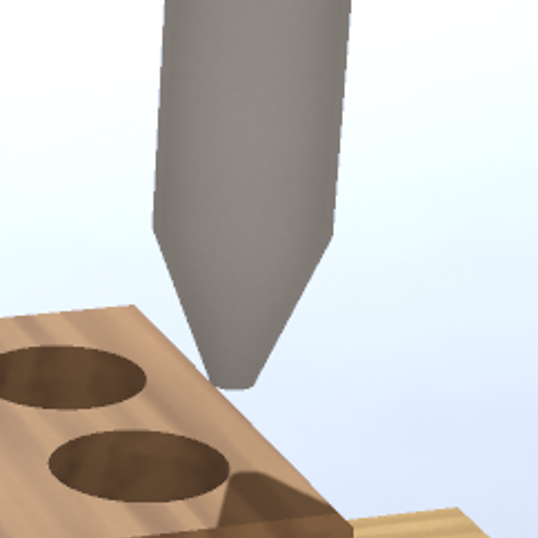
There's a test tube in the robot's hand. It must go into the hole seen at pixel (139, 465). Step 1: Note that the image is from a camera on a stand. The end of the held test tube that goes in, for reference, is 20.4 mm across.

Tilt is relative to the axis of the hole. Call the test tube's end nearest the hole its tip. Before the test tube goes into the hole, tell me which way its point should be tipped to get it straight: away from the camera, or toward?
Away

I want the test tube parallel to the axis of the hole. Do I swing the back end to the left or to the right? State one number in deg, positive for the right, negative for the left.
0

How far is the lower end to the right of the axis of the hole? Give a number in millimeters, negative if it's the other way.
10

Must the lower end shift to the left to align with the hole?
yes

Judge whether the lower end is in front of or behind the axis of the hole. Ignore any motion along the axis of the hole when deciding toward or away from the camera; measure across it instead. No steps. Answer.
behind

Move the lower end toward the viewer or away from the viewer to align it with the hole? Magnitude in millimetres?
toward, 6 mm
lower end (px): [232, 382]
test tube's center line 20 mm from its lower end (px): [243, 216]
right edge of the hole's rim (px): [230, 469]
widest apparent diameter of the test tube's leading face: 44 px
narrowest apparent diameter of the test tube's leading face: 15 px
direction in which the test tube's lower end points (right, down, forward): [-0.02, 0.90, 0.43]
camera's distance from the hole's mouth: 36.3 cm
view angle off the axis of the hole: 66°
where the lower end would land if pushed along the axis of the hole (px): [228, 449]
